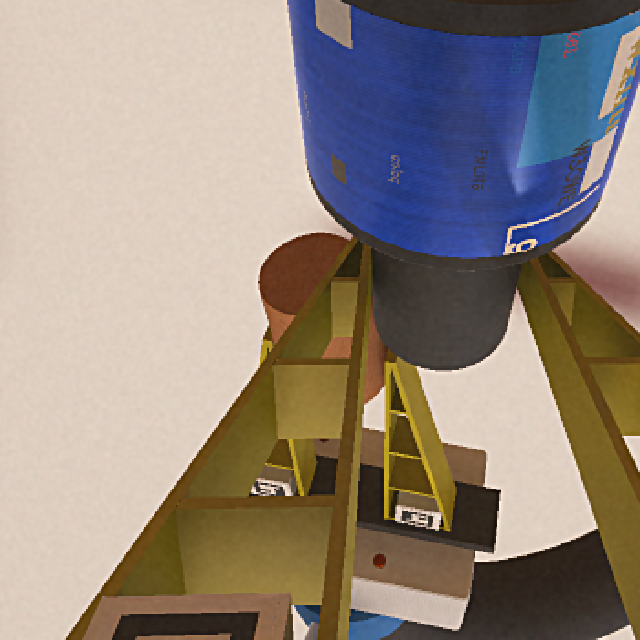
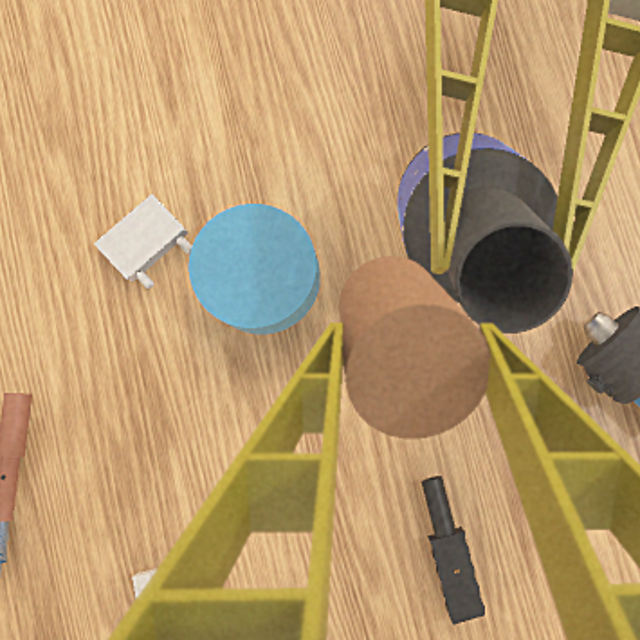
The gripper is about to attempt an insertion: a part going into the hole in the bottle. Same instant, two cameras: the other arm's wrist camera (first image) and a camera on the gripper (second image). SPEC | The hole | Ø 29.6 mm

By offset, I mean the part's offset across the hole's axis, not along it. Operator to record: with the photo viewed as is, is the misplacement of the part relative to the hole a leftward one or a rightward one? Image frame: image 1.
Leftward
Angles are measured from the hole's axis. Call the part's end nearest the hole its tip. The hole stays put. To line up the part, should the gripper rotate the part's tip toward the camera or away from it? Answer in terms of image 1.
Rotate the tip 2° toward the camera.
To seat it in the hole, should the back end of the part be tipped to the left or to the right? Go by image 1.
left
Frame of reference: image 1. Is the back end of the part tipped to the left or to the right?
right
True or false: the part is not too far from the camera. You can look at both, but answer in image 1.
False
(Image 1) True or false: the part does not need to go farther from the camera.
True
